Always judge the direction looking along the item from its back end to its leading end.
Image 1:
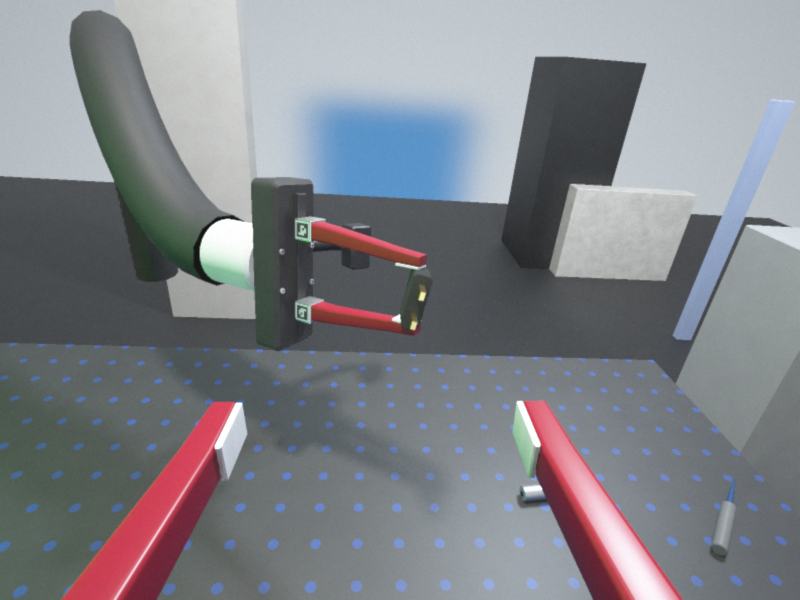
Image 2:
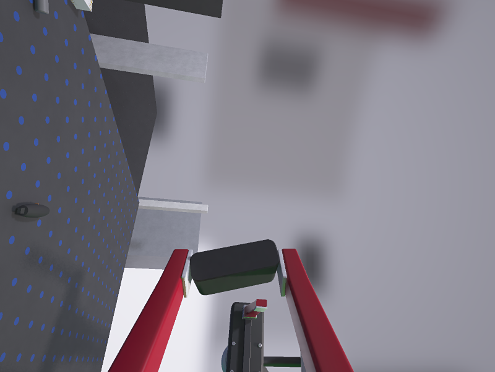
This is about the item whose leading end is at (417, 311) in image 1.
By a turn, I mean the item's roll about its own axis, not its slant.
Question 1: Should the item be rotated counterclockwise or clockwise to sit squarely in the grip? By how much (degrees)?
Clockwise, 11 degrees

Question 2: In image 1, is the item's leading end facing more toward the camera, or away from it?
Toward
